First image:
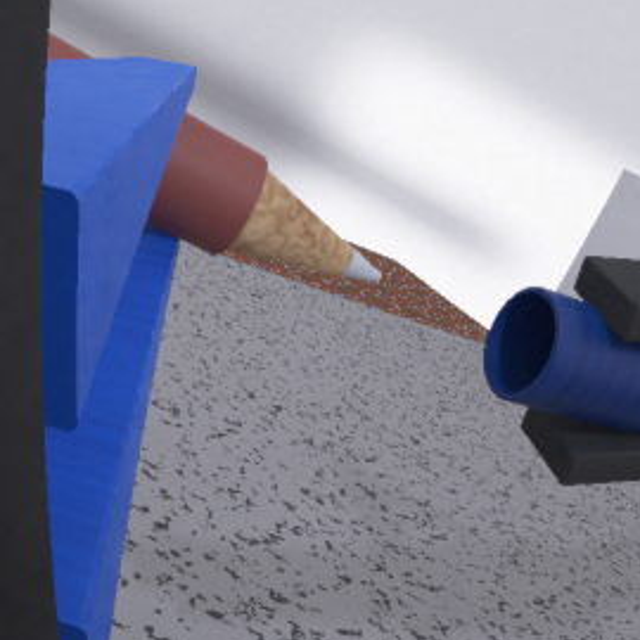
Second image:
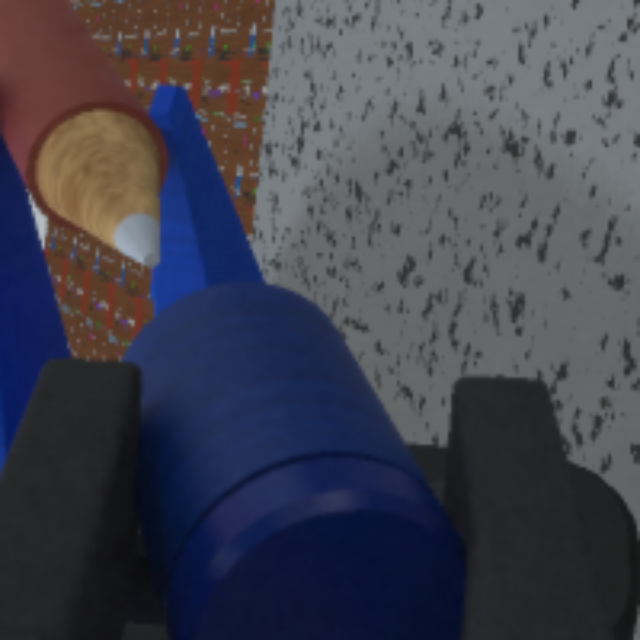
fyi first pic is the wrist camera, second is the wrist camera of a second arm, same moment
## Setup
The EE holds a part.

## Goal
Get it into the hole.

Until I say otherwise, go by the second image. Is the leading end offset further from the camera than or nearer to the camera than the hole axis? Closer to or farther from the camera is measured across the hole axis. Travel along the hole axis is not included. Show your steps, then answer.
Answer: The second image: leading end at x=151, y=260, hole at x=233, y=392
The first image: leading end at x=378, y=278, hole at x=519, y=342
Let g be the gap along the axis, d the offset away from the second image's camera, and s the offset to the right in the second image
s ≈ -2.4 mm
In the second image it looks 15.1 mm out along the axis: 0.48 g - 0.88 d - 0.02 s = 15.1
In the first image it looks 23.0 mm out along the axis: 0.8 g - 0.44 d + 0.42 s = 23.0
Solving: g = 29.4 mm, d = -1.1 mm
So: Nearer

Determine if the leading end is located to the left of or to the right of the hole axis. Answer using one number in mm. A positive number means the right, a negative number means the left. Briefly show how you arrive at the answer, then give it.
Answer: Leading end at x=151, y=260, hole at x=233, y=392
Gap along the axis ≈ 29.4 mm
Pushed straight in, it lands at x=201, y=392
Its miss has a component of 29.5 px to the left
Scale that way ≈ 12.3 px/mm
Offset = 29.5 / 12.3 = 2.4 mm
So: -2.4

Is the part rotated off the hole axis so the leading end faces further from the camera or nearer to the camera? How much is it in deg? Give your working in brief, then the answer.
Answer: Leading end at x=151, y=260
50 mm back along its center line: x=54, y=93
If it were straight, that would be at x=96, y=112
The difference has a component of 33.9 px nearer to the camera
At about 7.64 px/mm, that's 33.9 / 7.64 = 4.4 mm
Its back end leans asin(4.4 / 50) = 5° that way, so its leading end points further from the camera
So: 5° further

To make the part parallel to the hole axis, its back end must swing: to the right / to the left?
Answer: Right
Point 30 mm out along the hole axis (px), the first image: x=367, y=292
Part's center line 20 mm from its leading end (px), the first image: x=265, y=220
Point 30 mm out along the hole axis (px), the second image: x=177, y=258
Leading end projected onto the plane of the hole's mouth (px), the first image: x=527, y=328

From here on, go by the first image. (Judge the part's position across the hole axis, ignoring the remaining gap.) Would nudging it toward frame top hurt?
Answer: Yes

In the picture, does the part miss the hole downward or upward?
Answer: It misses upward in the picture.
